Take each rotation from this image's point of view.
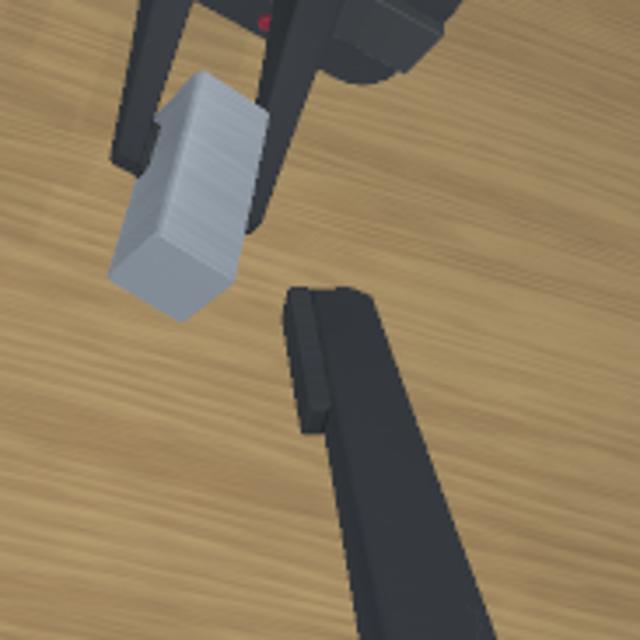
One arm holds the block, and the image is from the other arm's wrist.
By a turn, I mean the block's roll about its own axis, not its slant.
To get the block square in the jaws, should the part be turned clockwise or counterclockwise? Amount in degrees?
counterclockwise, 6°
